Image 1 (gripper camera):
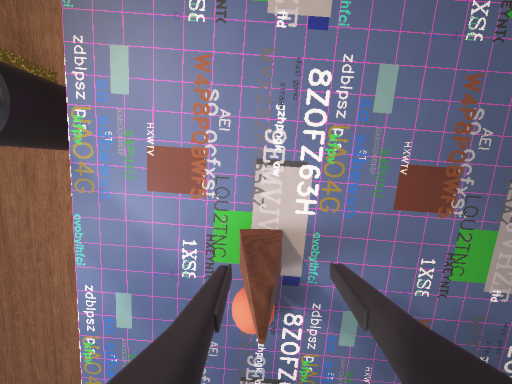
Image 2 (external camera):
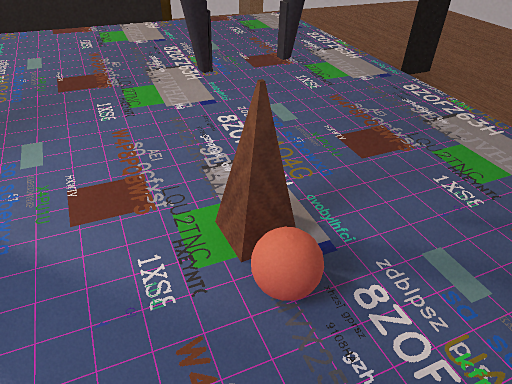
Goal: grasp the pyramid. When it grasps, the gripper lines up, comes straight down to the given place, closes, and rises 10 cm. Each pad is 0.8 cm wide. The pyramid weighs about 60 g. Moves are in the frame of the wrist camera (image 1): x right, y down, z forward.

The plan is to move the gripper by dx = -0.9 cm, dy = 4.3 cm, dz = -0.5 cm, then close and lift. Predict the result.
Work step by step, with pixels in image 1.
Open fingertips: (212, 356) and (314, 355)
Their height above the table: 12.7 cm
Way in: clear.
Between the pads: nothing. They close 0.6 cm short of it.
Answer: The fingers miss it, and close on air.

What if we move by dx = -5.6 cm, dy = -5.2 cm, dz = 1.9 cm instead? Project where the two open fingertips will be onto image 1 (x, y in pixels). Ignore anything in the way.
(148, 178) and (230, 176)

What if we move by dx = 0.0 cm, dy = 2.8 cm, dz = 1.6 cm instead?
(234, 305) and (320, 304)

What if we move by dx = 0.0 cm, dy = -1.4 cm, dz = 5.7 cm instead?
(240, 227) and (304, 226)

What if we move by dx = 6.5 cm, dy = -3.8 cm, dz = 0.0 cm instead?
(350, 202) and (449, 199)

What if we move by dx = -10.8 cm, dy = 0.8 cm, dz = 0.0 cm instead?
(33, 285) and (129, 284)

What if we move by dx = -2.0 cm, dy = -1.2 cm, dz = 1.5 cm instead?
(202, 241) and (288, 240)

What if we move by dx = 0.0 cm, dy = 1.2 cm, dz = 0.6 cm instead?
(233, 287) and (325, 286)

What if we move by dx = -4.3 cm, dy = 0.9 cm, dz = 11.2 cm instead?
(204, 239) and (253, 238)
